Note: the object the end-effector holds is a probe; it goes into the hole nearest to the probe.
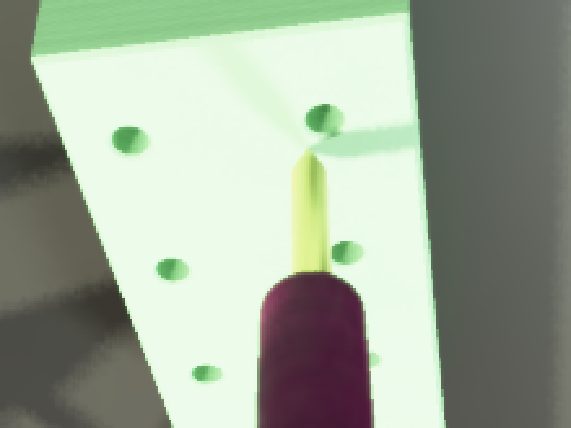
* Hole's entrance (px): [325, 121]
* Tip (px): [308, 151]
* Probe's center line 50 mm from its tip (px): [314, 399]
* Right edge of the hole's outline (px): [344, 121]
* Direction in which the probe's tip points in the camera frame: [0.00, -0.60, 0.80]
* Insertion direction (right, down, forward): [0.00, -0.81, 0.58]
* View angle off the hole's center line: 42°

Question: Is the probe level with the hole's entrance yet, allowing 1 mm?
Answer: Yes
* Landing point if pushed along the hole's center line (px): [308, 149]

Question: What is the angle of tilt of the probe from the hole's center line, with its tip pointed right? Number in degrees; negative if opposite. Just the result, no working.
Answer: -1

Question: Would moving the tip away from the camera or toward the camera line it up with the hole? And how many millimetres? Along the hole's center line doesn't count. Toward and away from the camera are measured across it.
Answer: Toward, 4.4 mm

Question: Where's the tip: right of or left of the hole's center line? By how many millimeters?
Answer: Left, 2.0 mm

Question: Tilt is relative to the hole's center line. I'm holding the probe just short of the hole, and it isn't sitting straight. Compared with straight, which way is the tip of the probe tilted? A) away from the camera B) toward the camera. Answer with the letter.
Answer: A

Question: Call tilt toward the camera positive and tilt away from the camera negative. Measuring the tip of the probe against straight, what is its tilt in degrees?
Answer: -18°
